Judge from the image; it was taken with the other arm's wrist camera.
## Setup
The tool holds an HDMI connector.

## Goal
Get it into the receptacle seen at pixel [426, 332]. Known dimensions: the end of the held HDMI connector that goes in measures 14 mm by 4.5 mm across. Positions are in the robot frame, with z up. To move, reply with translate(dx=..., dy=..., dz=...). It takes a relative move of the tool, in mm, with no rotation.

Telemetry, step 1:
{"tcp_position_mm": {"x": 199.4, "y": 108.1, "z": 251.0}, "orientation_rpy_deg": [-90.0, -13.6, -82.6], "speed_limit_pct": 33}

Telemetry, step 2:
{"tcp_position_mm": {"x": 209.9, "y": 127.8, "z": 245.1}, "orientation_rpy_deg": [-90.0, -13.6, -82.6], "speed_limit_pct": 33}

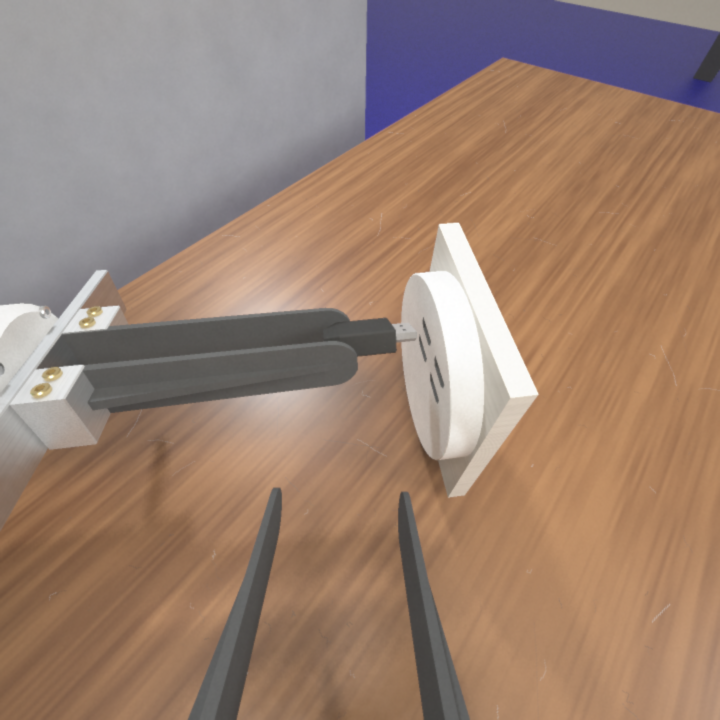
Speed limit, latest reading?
33%
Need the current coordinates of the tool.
{"x": 209.9, "y": 127.8, "z": 245.1}
